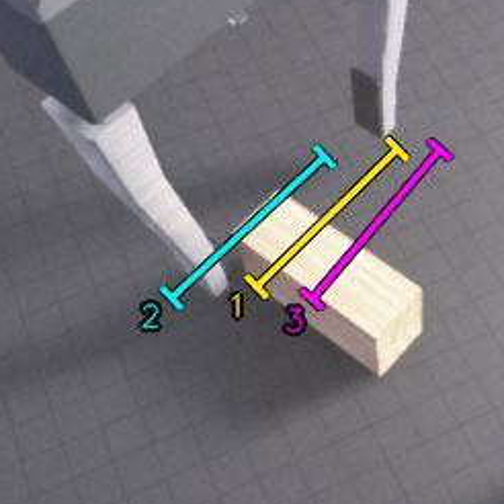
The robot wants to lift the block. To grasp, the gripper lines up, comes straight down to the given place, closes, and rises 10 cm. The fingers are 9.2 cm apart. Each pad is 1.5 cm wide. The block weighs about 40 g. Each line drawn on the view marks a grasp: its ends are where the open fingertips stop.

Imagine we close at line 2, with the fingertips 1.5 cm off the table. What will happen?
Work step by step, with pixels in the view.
Open fingertips: (171, 297) and (324, 156)
Way in: clear.
Between the pads: nothing. They close 0.2 cm to the side of it.
Answer: The fingers miss it, and close on air.
